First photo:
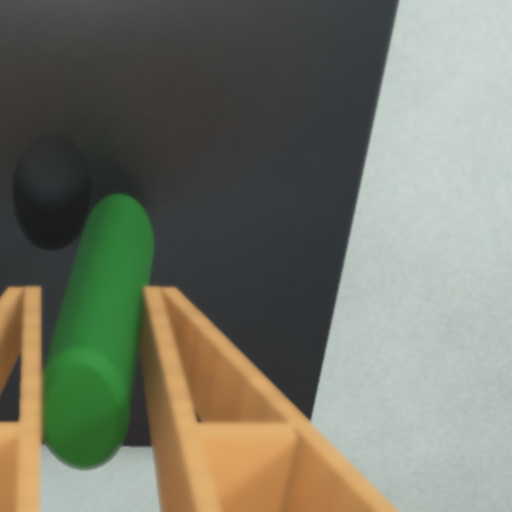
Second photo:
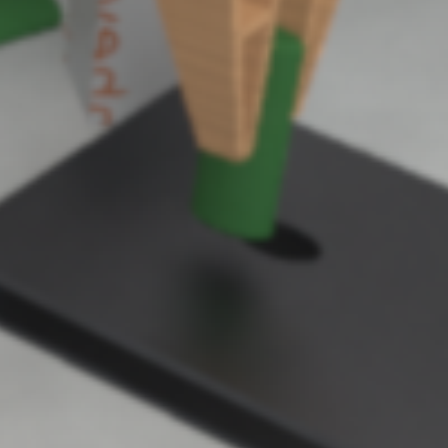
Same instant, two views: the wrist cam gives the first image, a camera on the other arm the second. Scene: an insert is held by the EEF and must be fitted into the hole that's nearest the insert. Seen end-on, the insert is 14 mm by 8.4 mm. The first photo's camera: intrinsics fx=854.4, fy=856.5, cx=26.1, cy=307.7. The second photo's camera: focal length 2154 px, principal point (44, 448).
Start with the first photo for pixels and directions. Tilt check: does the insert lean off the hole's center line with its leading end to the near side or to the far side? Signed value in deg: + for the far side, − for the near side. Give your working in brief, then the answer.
If it were straight, the insert would be seen about 27° from end-on
It's seen about 30° from end-on
Its rear end leans 30 - 27 = 3° to the far side, so its leading end points to the near side
=> -3

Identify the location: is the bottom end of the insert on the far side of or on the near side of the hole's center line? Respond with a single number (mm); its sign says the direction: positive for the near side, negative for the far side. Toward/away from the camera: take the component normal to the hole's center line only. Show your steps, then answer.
The first photo: leading end at (118, 244), hole at (51, 194)
The second photo: leading end at (229, 225), hole at (277, 239)
Let g be the gap along the axis, d the offset away from the first photo's camera, and s the offset to the right in the first photo
s ≈ 7.7 mm
In the first photo it looks 5.5 mm out along the axis: 0.4 g + 0.91 d - 0.09 s = 5.5
In the second photo it looks 1.1 mm out along the axis: 0.83 g + 0.23 d - 0.5 s = 1.1
Solving: g = 4.6 mm, d = 4.8 mm
=> -4.8

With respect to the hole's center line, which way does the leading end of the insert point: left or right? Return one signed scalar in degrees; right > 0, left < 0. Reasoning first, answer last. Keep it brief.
Leading end at (118, 244)
30 mm back along its center line: (82, 408)
If it were straight, that would be at (134, 400)
The difference has a component of 51.4 px left
At about 11.4 px/mm, that's 51.4 / 11.4 = 4.5 mm
Its rear end leans asin(4.5 / 30) = 9° that way, so its leading end points right
=> +9
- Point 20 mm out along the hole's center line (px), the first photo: (47, 274)
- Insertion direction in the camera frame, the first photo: [0.05, -0.52, 0.86]
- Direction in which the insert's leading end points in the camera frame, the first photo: [0.19, -0.54, 0.82]
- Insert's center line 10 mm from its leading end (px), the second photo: (240, 165)
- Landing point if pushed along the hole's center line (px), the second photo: (226, 250)
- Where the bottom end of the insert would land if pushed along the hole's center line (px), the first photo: (116, 227)

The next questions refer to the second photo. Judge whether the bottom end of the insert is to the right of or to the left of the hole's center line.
Left

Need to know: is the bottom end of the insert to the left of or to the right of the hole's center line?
Left
